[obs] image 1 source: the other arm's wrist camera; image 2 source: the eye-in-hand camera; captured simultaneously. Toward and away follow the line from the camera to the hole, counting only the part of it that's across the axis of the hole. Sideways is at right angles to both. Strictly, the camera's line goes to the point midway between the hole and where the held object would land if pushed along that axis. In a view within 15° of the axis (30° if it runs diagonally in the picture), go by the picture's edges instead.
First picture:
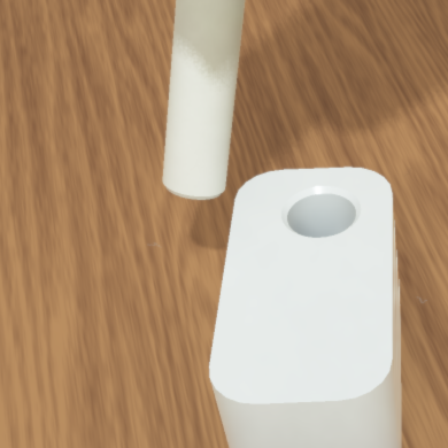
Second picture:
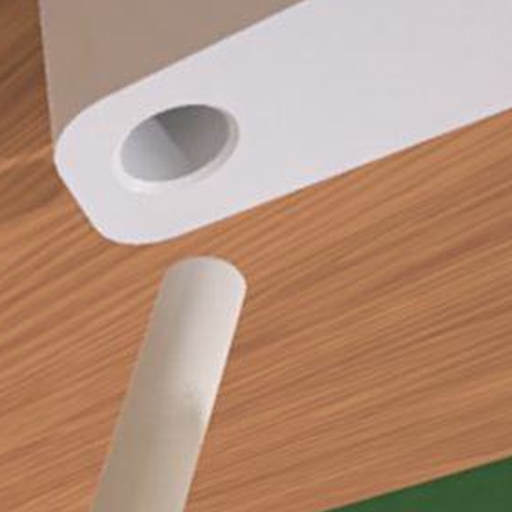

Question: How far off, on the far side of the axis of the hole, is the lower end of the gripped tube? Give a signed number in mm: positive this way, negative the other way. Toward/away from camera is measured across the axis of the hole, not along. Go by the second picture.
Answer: 26.7
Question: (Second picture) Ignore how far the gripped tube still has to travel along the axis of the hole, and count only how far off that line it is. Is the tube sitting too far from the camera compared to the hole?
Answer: Yes
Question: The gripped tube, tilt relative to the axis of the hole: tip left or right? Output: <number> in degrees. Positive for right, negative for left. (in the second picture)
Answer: 19
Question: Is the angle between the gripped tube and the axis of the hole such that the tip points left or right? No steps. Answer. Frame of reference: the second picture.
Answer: right
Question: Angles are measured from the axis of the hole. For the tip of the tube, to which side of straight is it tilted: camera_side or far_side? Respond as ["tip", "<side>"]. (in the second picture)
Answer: ["tip", "far_side"]
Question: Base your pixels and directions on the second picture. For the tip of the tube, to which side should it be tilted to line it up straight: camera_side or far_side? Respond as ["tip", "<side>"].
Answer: ["tip", "camera_side"]
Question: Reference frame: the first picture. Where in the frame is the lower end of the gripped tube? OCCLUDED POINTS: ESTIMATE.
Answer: [193, 188]
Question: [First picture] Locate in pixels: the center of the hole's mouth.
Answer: [321, 211]
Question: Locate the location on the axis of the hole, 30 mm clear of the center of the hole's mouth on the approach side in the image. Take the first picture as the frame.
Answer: [304, 91]
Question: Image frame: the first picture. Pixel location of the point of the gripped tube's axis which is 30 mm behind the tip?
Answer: [206, 48]
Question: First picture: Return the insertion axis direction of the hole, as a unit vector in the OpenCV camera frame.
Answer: [0.02, 0.68, 0.73]
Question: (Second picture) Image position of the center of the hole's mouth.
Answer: [174, 151]
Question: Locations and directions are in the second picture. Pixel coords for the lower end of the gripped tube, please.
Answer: [204, 281]
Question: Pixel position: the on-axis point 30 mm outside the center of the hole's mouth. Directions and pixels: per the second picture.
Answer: [201, 335]
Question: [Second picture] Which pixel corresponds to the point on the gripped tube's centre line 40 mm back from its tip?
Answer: [141, 488]
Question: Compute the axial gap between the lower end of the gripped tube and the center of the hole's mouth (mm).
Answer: 4.9 mm
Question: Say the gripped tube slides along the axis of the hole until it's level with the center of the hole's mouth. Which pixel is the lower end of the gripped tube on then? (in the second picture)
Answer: [200, 256]
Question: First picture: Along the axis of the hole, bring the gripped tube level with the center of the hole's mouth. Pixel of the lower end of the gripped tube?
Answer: [198, 205]
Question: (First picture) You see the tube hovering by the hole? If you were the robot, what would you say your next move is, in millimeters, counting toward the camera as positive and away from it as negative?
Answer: +8.6 mm
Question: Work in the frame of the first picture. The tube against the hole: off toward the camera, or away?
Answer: away
